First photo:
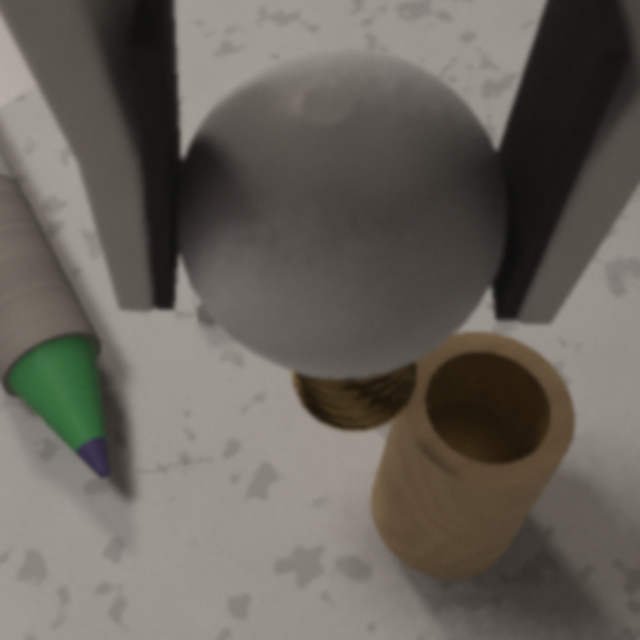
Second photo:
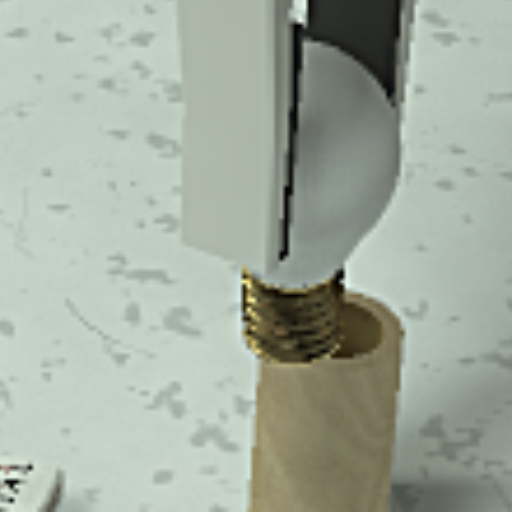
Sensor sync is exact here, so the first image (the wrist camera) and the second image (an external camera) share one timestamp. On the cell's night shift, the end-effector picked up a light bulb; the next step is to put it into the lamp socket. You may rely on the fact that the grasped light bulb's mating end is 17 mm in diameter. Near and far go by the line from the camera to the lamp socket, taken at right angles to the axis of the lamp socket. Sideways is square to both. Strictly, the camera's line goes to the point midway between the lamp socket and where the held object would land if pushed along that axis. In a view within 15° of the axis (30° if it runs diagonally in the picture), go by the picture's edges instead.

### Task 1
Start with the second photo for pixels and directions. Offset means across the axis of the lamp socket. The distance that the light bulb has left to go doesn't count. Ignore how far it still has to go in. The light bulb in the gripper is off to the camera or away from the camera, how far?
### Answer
To the camera, 19.1 mm.
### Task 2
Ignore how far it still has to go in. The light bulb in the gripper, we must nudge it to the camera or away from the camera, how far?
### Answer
Away from the camera, 19.1 mm.
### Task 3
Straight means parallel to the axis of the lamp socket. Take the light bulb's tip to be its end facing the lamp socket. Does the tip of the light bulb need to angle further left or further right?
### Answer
Further left
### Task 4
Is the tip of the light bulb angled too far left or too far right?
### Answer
Too far right
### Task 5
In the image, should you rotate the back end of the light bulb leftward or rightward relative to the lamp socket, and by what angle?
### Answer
Rightward, 4°
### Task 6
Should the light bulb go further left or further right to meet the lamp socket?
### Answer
right
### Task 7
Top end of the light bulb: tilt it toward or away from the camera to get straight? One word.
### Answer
away
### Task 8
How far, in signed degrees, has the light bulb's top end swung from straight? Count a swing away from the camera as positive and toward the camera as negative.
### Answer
-8°
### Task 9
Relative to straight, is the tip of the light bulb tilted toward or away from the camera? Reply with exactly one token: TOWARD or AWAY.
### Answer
AWAY
